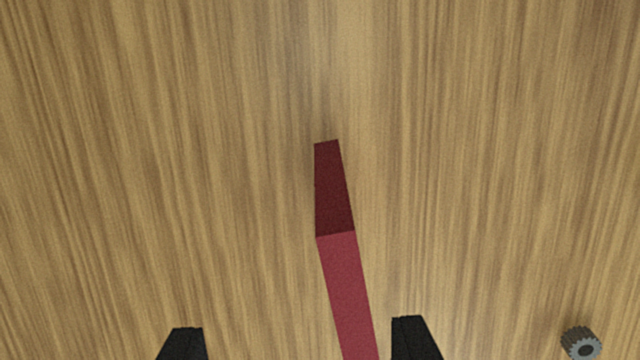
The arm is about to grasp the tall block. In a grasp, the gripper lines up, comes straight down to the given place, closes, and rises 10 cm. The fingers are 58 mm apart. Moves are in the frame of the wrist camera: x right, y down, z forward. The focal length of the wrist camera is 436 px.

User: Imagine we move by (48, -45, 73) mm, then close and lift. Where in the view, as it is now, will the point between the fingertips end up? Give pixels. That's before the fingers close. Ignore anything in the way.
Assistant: (405, 193)

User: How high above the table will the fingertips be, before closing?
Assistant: 77 mm

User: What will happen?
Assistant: A finger hits the tall block on the way in.

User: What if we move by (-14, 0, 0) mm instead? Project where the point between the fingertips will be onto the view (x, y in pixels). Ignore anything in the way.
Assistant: (255, 344)
